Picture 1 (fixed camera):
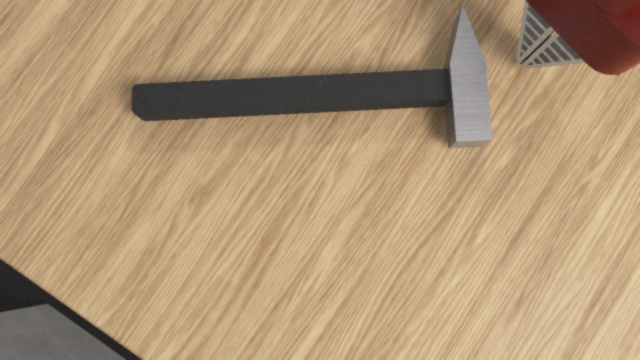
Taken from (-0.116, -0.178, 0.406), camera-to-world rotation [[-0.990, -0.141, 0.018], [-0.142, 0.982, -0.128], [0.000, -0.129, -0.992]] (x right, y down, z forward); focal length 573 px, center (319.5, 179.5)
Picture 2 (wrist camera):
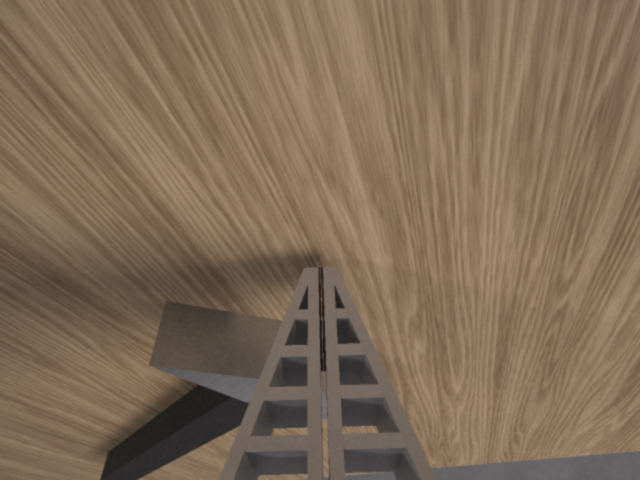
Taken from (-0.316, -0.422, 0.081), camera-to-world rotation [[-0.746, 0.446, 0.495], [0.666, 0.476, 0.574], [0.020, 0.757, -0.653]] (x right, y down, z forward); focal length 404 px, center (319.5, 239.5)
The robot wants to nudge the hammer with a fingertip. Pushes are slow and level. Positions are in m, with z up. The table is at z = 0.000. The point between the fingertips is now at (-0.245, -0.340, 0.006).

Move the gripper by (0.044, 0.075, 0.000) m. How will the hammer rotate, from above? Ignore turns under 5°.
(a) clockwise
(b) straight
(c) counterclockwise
a

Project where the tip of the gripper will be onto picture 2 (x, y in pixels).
(356, 383)

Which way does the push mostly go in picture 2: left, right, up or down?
down

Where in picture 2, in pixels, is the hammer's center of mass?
(273, 381)
